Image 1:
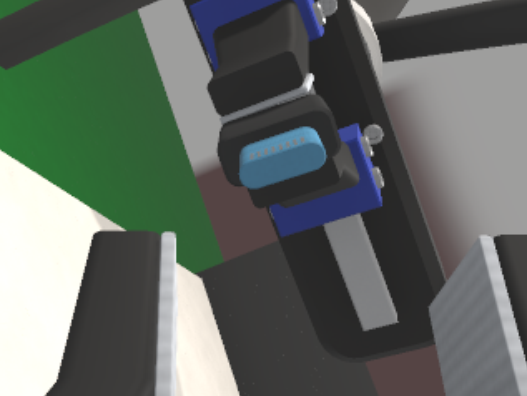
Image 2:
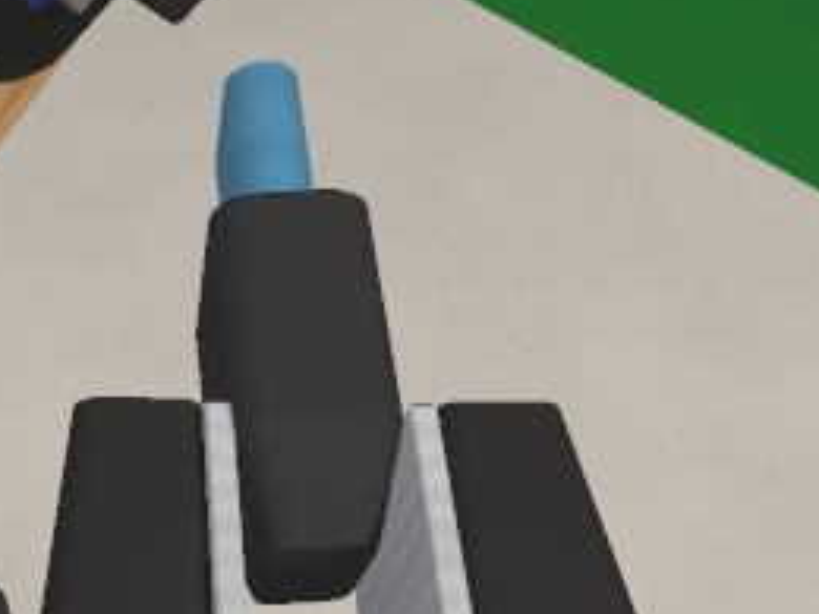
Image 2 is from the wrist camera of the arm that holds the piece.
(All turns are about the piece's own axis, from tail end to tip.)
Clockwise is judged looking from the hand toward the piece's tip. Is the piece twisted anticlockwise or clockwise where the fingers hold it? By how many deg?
anticlockwise, 3°
